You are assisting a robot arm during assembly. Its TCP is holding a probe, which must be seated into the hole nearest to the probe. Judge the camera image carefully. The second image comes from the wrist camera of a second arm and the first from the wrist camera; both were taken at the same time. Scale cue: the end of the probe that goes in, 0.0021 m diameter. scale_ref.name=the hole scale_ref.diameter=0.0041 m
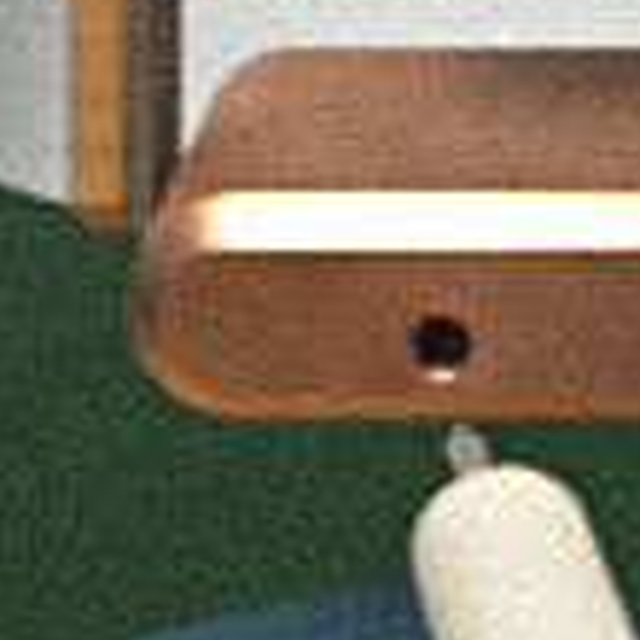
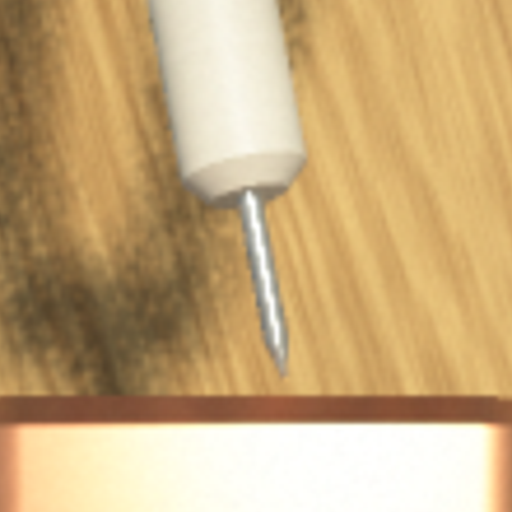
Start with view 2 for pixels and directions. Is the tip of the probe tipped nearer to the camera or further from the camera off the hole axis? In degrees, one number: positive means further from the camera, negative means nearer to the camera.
-4
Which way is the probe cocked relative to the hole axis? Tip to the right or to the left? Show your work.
Tip at x=284, y=378
30 mm back along its center line: x=215, y=20
If it were straight, that would be at x=284, y=5
The difference has a component of 69.8 px to the left
At about 12.26 px/mm, that's 69.8 / 12.26 = 5.7 mm
Its back end leans asin(5.7 / 30) = 11° that way, so its tip points to the right
Final answer: right
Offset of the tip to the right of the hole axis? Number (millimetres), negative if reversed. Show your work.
Tip at x=284, y=378, hole at x=299, y=403
Gap along the axis ≈ 2.4 mm
Pushed straight in, it lands at x=284, y=408
Its miss has a component of 15.6 px to the left
Scale that way ≈ 12.42 px/mm
Offset = 15.6 / 12.42 = 1.3 mm
Final answer: -1.3
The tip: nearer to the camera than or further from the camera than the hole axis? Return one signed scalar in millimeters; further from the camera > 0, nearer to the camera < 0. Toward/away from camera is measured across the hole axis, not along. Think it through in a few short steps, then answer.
View 2: tip at x=284, y=378, hole at x=299, y=403
View 1: tip at x=457, y=426, hole at x=440, y=345
Let g be the gap along the axis, d the offset away from view 2's camera, and s the offset to the right in view 2
s ≈ -1.3 mm
In view 2 it looks 2.1 mm out along the axis: 1.0 g - 0.08 d = 2.1
In view 1 it looks 4.9 mm out along the axis: 0.34 g + 0.93 d + 0.12 s = 4.9
Solving: g = 2.5 mm, d = 4.5 mm
Final answer: 4.5
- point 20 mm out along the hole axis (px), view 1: x=423, y=461
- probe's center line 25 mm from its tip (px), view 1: x=522, y=614
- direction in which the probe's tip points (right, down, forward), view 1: [-0.19, -0.32, 0.93]
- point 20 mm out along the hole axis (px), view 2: x=300, y=148
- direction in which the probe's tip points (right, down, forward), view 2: [0.19, 0.98, -0.03]
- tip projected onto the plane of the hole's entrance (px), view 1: x=459, y=412
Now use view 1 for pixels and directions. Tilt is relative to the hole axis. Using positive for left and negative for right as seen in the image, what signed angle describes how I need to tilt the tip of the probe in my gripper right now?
-11°
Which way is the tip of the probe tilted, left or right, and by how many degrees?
Left, 11 degrees
